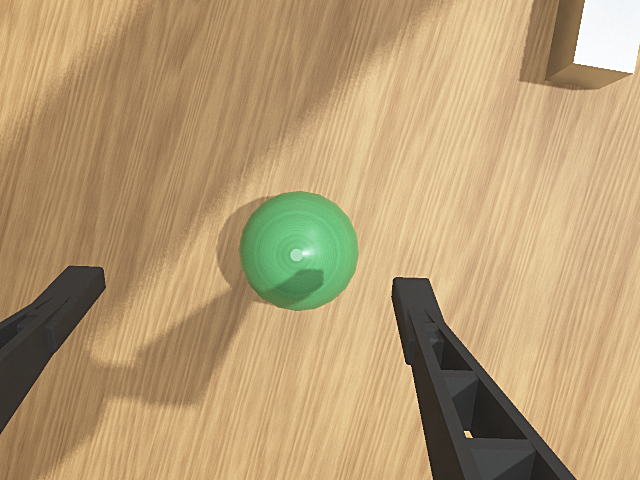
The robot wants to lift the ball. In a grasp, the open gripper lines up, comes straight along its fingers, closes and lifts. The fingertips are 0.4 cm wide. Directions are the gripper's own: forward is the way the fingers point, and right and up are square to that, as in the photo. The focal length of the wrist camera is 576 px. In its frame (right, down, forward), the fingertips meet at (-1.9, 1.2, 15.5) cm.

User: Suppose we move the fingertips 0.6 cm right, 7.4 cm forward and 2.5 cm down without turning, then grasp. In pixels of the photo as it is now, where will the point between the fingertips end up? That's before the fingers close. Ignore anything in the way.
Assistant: (288, 255)

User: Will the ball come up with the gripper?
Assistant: Yes.

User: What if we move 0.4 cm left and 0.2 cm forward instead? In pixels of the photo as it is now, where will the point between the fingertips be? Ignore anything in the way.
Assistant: (235, 278)

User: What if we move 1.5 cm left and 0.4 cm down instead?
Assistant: (194, 293)
